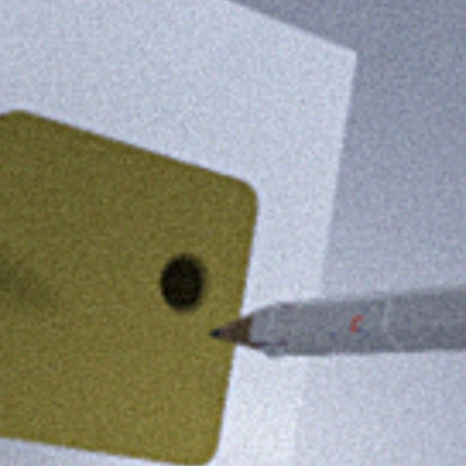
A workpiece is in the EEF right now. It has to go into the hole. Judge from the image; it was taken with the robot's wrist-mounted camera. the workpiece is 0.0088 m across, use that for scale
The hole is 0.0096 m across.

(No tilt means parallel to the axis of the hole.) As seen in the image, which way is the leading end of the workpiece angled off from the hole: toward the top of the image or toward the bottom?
bottom
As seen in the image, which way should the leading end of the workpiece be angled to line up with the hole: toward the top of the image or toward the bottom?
top
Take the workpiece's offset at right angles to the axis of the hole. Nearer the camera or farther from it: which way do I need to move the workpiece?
Farther from it.
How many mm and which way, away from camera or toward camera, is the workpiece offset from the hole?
9.4 mm toward the camera.
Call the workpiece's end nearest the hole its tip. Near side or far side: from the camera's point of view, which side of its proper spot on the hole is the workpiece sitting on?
Near side
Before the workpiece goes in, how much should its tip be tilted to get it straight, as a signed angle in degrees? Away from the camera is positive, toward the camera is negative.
-4°
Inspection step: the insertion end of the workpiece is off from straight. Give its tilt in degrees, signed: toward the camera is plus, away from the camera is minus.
-4°
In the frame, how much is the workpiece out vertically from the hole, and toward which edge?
8.9 mm, toward the bottom edge
